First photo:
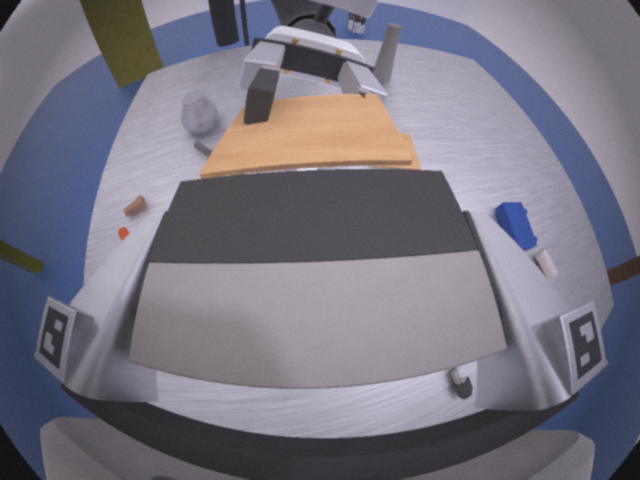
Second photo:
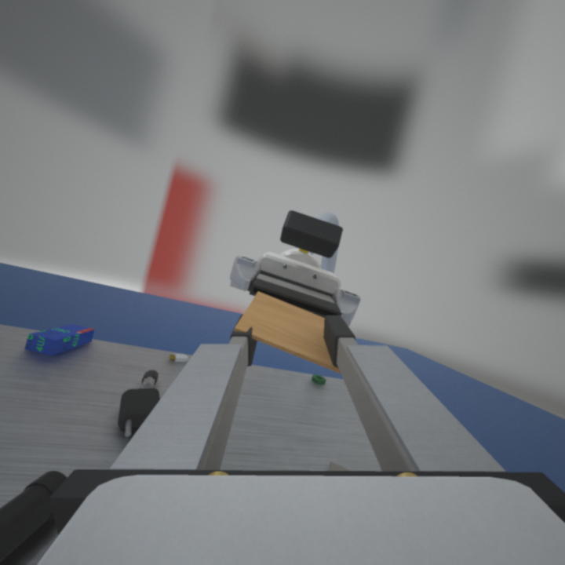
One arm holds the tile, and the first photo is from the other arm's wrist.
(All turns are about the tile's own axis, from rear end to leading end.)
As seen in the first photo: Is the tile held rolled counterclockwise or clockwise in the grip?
Counterclockwise
